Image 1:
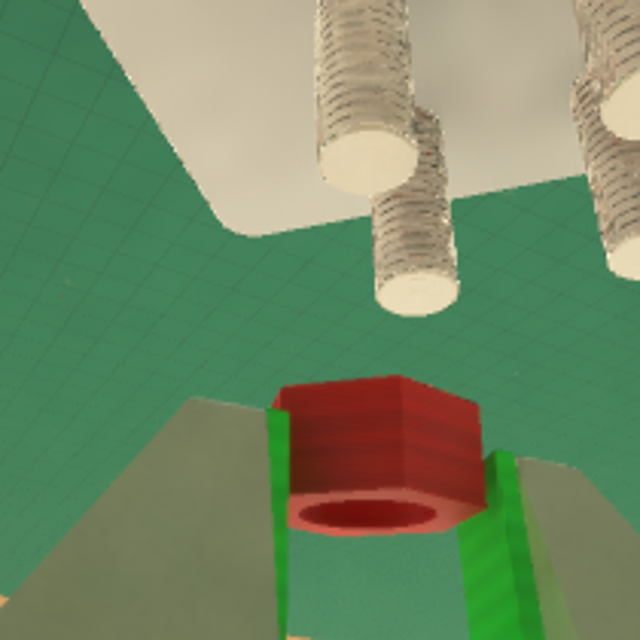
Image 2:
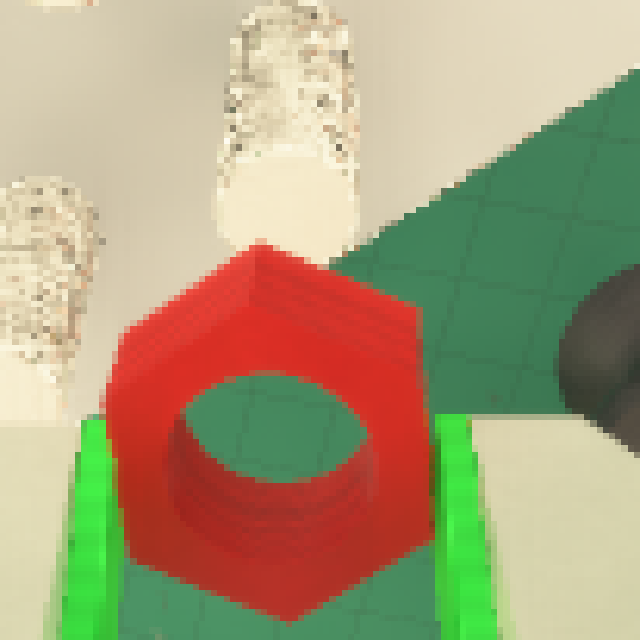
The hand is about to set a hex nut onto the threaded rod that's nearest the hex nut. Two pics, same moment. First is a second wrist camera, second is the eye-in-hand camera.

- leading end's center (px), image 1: [365, 411]
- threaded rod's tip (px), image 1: [367, 164]
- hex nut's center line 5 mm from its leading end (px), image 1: [367, 471]
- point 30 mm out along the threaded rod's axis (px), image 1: [380, 457]
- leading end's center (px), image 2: [279, 395]
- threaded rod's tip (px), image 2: [287, 214]
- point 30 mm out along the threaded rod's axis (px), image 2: [276, 485]
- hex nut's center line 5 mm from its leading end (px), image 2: [273, 438]
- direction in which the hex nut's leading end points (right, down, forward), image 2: [0.07, -0.45, 0.89]
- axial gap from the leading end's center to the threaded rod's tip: 25.0 mm
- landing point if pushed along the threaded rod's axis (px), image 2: [287, 182]
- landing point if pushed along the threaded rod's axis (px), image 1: [357, 179]
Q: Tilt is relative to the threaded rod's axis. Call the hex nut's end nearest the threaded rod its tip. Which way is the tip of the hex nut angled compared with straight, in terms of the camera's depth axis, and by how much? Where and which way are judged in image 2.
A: Away from the camera, 7.2°
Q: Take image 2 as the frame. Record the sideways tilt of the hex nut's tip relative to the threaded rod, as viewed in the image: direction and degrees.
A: Right, 2.4°
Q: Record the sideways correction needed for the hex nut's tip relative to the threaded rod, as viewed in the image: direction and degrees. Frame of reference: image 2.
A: Left, 2.4°
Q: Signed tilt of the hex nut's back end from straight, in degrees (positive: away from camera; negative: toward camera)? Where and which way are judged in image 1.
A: +7.5°
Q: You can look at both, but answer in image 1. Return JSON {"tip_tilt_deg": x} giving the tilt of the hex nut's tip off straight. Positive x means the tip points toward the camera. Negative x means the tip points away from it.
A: {"tip_tilt_deg": 7.5}
